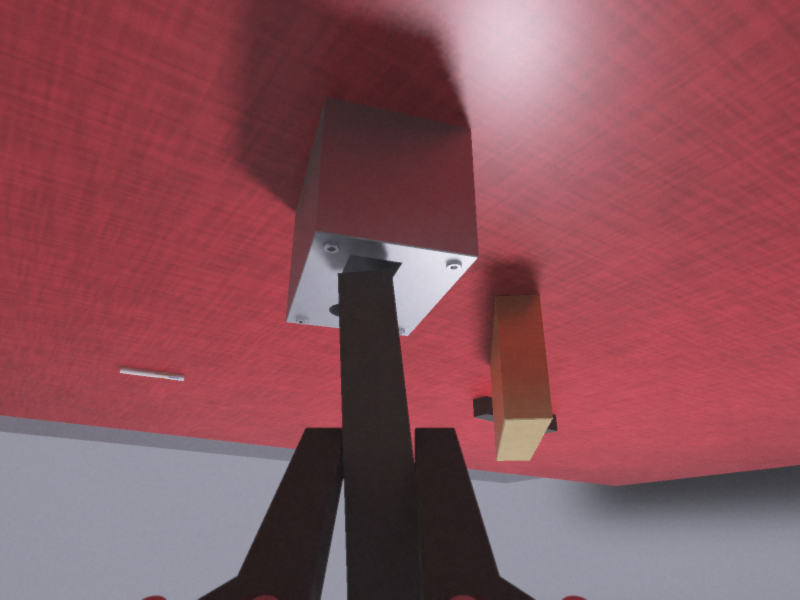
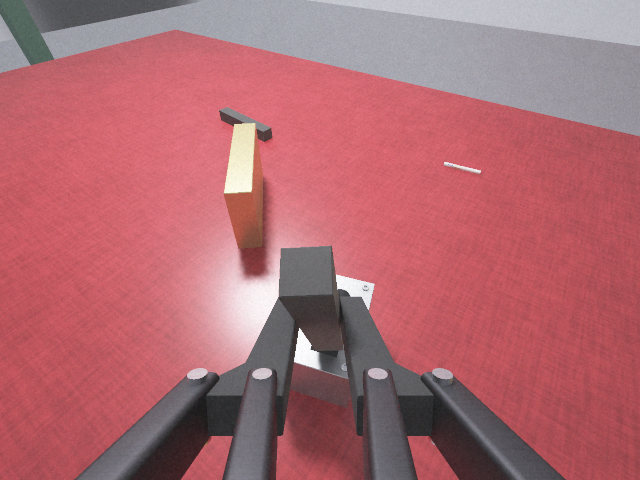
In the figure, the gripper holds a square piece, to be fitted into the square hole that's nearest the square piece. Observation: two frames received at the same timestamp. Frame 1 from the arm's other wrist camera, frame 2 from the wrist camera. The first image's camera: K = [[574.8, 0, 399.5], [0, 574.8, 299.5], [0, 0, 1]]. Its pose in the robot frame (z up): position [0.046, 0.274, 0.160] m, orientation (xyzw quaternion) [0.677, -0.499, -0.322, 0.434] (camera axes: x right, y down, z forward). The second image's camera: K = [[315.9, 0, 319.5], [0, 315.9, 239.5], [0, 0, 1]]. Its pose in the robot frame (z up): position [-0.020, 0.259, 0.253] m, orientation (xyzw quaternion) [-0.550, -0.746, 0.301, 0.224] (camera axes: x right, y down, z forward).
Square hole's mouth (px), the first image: (370, 270)
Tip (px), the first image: (366, 288)
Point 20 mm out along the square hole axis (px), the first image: (368, 332)
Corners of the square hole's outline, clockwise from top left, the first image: (350, 254), (402, 262), (388, 285), (339, 278)
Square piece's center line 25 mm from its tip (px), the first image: (371, 357)
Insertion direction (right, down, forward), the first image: [0.00, -0.91, 0.42]
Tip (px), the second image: (329, 336)
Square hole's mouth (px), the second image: (327, 341)
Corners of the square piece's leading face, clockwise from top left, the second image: (315, 323), (342, 322), (343, 350), (315, 351)
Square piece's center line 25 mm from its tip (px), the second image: (325, 326)
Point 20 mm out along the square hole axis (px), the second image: (327, 323)
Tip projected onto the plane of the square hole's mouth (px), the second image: (328, 341)
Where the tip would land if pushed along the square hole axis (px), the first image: (366, 270)

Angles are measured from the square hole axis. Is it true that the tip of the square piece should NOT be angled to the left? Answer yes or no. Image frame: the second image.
no

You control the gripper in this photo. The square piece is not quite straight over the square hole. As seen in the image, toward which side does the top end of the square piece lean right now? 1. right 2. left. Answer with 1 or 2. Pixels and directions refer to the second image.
2

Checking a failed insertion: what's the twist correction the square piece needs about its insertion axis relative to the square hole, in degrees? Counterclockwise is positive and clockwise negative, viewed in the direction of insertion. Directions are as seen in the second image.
-17°

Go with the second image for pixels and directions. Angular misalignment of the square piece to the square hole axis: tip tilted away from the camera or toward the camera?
Away

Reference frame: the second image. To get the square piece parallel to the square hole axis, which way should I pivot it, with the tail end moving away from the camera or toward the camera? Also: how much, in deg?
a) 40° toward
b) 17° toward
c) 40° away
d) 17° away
d

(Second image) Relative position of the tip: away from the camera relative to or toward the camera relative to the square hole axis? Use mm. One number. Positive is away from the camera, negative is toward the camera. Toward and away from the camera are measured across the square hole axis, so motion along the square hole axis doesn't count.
-0.1

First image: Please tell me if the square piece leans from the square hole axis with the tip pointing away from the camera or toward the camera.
Away
